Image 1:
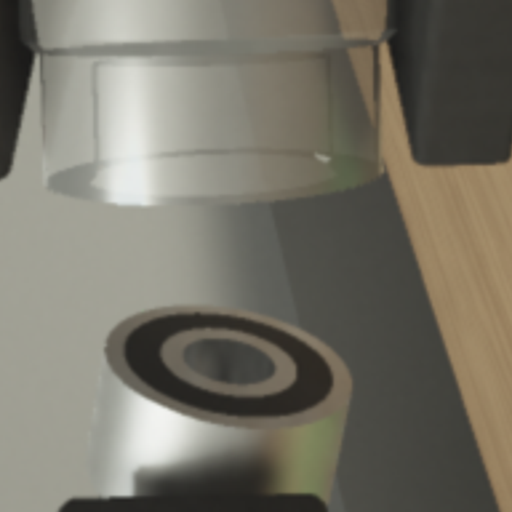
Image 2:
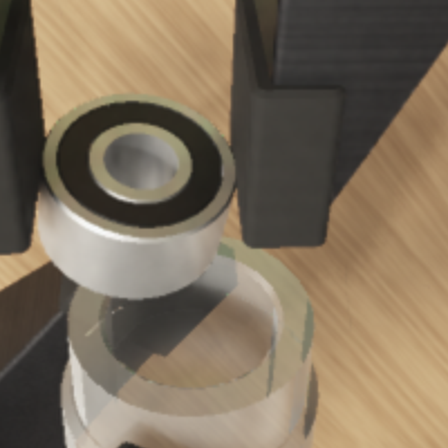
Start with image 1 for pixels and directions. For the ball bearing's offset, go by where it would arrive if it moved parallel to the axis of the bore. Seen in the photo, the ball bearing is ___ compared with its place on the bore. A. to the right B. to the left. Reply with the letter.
A

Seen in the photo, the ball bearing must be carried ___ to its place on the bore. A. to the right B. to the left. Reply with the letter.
B

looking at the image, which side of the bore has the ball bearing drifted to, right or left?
right

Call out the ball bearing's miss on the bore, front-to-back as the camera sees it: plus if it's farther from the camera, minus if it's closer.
-6 mm

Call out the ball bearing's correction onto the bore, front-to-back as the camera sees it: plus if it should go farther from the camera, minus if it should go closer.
+6 mm

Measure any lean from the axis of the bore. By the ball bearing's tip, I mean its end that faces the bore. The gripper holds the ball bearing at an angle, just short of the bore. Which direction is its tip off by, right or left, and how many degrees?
Right, 11.3 degrees

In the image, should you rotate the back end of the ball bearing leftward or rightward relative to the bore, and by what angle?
Rightward, 11.3°

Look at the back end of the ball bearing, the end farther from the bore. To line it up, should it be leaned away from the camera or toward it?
Toward it
